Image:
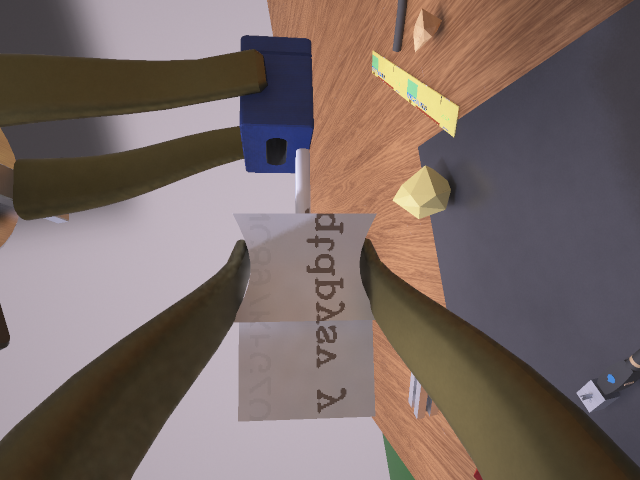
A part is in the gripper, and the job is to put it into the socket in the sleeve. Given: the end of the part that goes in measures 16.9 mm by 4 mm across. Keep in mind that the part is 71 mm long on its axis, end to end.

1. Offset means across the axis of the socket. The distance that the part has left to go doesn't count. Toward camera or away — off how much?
2.8 mm toward the camera.
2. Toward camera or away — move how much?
2.8 mm away from the camera.
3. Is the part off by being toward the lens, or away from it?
Toward the lens, 2.8 mm.
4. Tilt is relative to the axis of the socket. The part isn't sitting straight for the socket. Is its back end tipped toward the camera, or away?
Away
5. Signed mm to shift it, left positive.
7.8 mm
